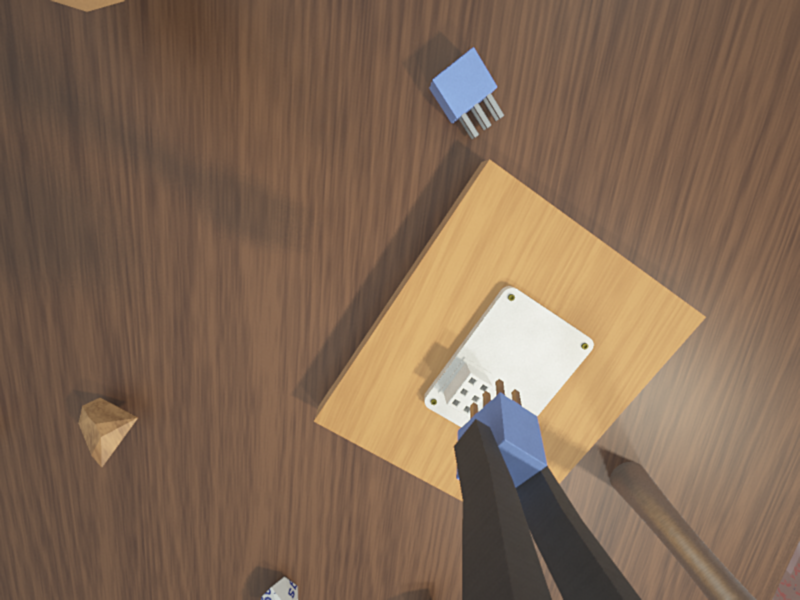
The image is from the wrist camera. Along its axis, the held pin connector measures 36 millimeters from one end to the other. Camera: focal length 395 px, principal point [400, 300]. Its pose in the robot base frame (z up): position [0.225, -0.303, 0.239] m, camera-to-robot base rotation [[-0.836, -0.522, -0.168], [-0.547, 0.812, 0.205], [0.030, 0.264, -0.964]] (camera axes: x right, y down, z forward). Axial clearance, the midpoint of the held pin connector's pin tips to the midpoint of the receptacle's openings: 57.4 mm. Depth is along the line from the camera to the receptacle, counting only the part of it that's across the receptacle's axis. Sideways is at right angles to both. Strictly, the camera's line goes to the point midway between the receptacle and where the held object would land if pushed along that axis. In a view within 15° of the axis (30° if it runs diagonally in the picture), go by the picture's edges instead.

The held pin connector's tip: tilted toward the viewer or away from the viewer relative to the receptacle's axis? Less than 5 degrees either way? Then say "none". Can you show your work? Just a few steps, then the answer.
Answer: Tip at [494, 398]
20 mm back along its center line: [497, 436]
If it were straight, that would be at [508, 426]
The difference has a component of 5.9 px away from the viewer
At about 2.4 px/mm, that's 5.9 / 2.4 = 2.5 mm
Its tail end leans asin(2.5 / 20) = 7° that way, so its tip points toward the viewer
=> Toward
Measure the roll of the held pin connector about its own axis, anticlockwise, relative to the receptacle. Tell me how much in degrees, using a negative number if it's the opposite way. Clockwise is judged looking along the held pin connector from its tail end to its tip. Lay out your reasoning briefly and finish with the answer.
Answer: Across its tip, its midline runs from [484, 392] to [504, 404]
Matched to the receptacle, that would run from [483, 392] to [504, 404]
So it's rolled about 1° clockwise
=> -1
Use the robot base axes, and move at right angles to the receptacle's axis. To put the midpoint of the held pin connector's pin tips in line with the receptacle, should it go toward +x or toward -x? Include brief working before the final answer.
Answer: Move to the right ≈ -10.0 mm, along [-0.53, -0.85, 0.00]
Move away from the viewer ≈ 28.9 mm, along [-0.85, 0.53, 0.00]
x: -10.0 × -0.53 + 28.9 × -0.85 = -19.3 mm
=> -x
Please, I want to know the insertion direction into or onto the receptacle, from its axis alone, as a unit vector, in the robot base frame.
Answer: [0.00, 0.00, -1.00]
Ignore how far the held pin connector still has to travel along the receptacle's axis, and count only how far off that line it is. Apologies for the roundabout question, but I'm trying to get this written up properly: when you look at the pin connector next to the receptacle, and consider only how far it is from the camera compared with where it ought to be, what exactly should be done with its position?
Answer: Move it farther from the camera
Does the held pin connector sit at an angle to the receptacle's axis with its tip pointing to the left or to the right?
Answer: Right
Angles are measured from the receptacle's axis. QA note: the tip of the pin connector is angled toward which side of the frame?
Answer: Right
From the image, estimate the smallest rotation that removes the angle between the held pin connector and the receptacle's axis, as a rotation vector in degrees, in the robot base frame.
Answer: [16, -2, 0]
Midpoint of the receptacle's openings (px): [469, 395]
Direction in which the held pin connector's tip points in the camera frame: [0.15, -0.47, 0.87]
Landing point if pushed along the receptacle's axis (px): [466, 345]
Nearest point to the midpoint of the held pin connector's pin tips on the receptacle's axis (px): [496, 462]
